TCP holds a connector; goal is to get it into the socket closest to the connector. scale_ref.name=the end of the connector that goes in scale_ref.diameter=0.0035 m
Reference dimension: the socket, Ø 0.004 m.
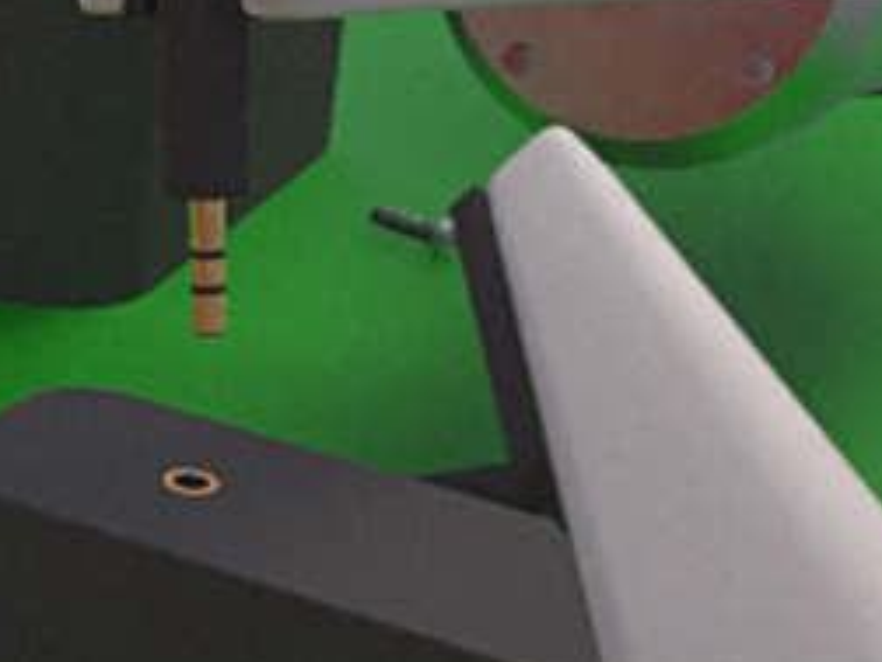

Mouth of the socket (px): (191, 482)
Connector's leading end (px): (208, 334)
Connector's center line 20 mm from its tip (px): (205, 132)
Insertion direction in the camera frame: [-0.10, 0.92, 0.39]
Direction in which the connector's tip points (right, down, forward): [0.01, 0.97, 0.23]
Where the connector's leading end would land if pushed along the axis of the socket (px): (191, 495)
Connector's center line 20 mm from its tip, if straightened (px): (229, 140)
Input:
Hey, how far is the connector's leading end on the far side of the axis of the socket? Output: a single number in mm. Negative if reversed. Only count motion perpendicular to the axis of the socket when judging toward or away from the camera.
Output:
-3.2
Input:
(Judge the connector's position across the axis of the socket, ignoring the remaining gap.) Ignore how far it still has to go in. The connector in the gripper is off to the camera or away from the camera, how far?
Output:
To the camera, 3.2 mm.
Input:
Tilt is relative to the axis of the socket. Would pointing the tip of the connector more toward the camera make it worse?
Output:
Yes
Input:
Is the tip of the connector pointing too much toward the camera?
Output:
Yes
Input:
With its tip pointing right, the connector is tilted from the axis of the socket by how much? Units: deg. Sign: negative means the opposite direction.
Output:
+7
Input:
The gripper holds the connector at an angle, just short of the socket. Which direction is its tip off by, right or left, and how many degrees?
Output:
Right, 7 degrees
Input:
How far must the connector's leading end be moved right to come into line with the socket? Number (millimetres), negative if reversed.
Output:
-0.2
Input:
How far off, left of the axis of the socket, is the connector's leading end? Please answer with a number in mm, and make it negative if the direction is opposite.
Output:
-0.2
